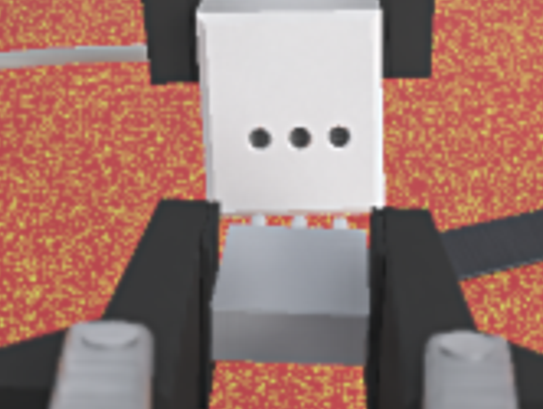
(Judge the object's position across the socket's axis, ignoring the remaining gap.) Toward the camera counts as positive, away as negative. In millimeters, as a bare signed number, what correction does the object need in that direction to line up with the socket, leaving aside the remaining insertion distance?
9
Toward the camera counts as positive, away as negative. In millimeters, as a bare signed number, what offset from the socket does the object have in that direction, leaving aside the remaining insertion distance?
-9
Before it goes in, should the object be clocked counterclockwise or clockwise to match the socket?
counterclockwise
